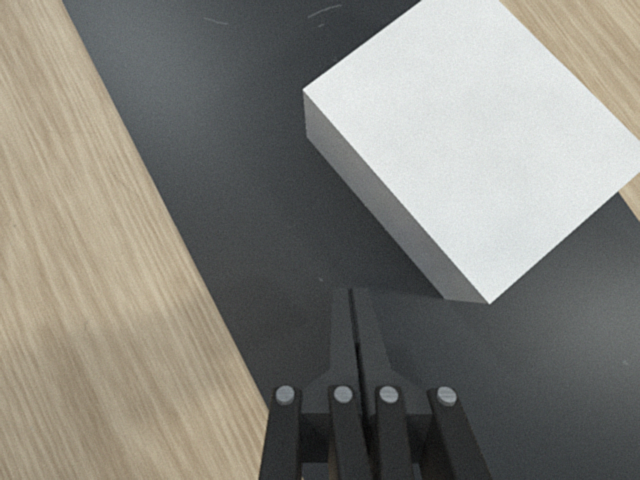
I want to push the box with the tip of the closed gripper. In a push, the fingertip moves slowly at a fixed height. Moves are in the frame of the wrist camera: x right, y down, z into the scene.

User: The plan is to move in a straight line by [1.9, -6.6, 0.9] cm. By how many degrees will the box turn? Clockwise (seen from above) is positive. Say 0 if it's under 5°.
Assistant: 18

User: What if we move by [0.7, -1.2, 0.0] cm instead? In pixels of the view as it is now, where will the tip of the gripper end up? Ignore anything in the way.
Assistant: [365, 282]
